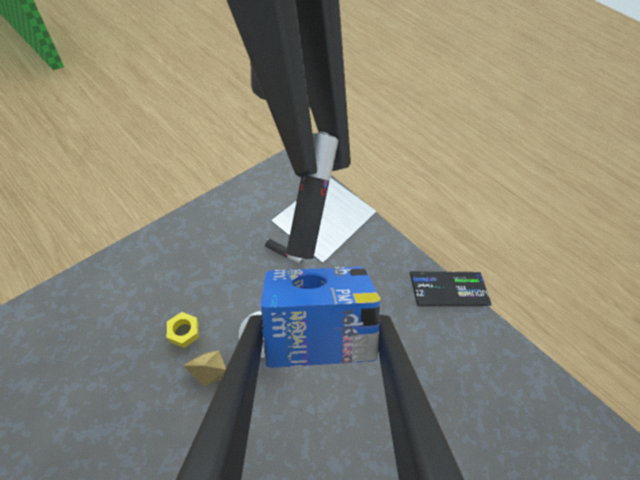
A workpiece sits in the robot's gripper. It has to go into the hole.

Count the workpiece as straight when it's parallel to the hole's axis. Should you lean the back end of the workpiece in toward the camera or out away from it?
toward
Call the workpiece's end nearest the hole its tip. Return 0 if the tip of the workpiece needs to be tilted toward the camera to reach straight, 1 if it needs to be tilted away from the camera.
1
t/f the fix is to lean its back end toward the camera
true
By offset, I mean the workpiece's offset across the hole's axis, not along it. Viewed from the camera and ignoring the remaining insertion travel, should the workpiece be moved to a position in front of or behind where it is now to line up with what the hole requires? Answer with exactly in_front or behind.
in_front
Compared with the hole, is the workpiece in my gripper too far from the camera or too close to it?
It's too far from the camera.
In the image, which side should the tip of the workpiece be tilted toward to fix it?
Right
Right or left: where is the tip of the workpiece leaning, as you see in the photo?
left
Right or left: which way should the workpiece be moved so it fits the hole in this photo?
right
